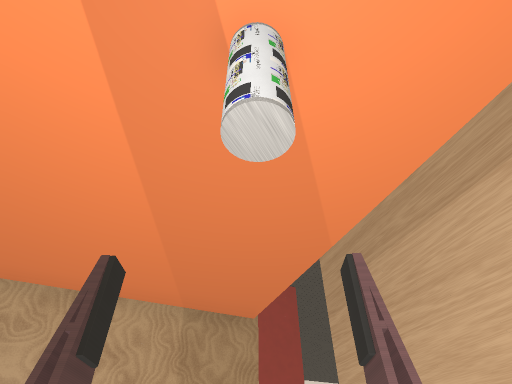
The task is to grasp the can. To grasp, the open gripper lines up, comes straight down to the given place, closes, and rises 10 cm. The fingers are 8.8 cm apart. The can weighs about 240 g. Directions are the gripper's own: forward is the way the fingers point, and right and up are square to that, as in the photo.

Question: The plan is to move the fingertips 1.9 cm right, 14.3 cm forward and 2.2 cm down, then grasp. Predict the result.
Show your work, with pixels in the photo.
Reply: Open fingertips: [209, 108] and [327, 107]
Their height above the table: 10.9 cm
Way in: clear.
The fingers overlap it by 2.5 cm from their tips.
Width at the pads: 5.4 cm
Once gripped, the pads press on it head-on.
Weight: about 240 g
Center of mass: [257, 85], 0.5 cm horizontally from the middle of where it's gripped
The pads can hold that.
Answer: It's held firmly, and lifts cleanly.
